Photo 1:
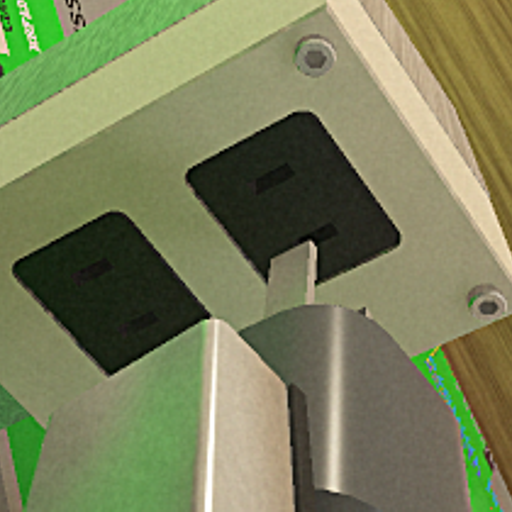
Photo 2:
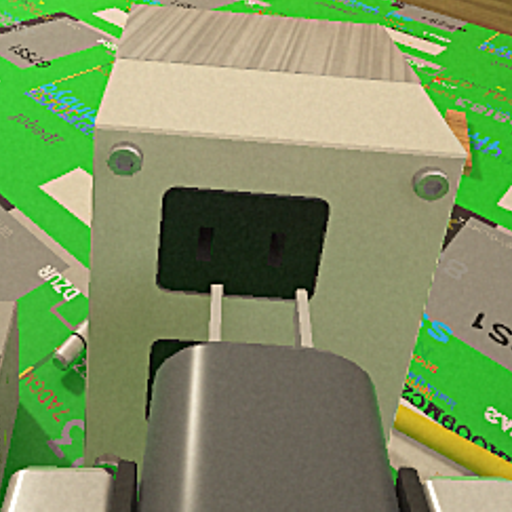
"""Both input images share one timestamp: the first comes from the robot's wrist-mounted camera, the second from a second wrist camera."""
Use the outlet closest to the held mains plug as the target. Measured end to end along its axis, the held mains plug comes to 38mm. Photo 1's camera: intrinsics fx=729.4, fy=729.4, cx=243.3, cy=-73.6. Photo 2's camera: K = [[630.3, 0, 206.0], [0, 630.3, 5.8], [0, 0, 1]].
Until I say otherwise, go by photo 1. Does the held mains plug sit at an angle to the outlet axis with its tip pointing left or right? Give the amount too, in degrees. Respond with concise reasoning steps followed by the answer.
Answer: Tip at (321, 284)
20 mm back along its center line: (315, 430)
If it were straight, that would be at (331, 430)
The difference has a component of 16.7 px left
At about 9.32 px/mm, that's 16.7 / 9.32 = 1.8 mm
Its tail end leans asin(1.8 / 20) = 5° that way, so its tip points right
Answer: right, 5 deg

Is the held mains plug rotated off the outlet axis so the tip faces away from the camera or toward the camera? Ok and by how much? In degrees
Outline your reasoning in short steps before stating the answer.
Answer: Tip at (321, 284)
20 mm back along its center line: (315, 430)
If it were straight, that would be at (331, 430)
The difference has a component of 0.4 px away from the camera
At about 6.76 px/mm, that's 0.4 / 6.76 = 0.1 mm
Its tail end leans asin(0.1 / 20) = 0° that way
Answer: 0 deg

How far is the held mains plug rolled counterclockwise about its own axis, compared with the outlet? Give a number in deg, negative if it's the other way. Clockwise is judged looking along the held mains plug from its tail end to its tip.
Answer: 3
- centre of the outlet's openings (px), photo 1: (293, 209)
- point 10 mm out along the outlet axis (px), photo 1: (294, 258)
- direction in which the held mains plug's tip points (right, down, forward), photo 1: [0.14, -0.33, 0.94]
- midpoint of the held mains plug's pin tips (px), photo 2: (257, 300)
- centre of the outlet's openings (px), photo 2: (240, 246)
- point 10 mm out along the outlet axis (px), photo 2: (243, 290)
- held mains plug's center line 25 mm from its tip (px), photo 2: (262, 478)
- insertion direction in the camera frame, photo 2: [0.01, -0.34, 0.94]
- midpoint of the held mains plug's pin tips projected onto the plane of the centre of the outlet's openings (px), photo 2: (251, 233)
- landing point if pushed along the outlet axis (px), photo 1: (316, 207)

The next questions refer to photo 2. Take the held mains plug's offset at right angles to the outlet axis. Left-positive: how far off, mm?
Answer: -2.1 mm

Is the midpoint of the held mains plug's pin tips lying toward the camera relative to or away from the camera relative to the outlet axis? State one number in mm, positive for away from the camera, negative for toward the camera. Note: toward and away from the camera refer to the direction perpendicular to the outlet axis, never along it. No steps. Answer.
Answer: -2.8

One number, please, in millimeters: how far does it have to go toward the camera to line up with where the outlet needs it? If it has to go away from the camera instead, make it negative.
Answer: -2.8 mm
